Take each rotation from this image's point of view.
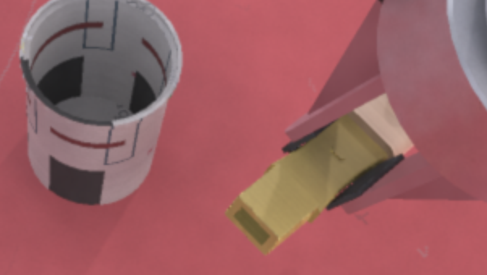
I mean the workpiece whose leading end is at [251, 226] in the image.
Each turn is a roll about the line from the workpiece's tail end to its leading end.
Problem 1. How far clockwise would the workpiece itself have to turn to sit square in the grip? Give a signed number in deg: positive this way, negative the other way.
13
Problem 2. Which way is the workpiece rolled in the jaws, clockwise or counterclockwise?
Counterclockwise
